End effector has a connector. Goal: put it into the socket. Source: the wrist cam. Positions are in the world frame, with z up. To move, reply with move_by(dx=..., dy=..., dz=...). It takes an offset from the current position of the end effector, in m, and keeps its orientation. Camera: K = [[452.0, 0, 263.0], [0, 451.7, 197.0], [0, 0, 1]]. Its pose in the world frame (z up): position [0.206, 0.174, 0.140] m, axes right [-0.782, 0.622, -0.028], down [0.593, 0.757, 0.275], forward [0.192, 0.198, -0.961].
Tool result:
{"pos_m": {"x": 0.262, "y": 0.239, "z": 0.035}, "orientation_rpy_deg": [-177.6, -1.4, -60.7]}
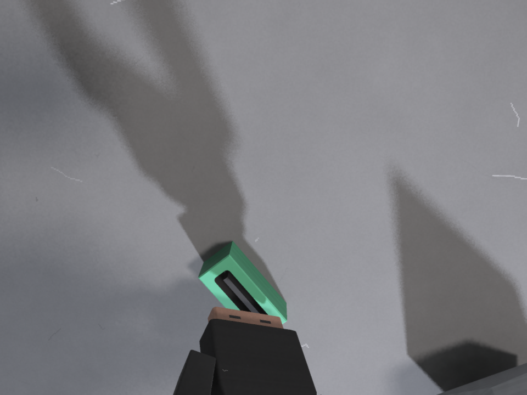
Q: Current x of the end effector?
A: 0.262
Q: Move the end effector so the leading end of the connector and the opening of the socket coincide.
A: move_by(dx=0.000, dy=-0.002, dz=-0.009)
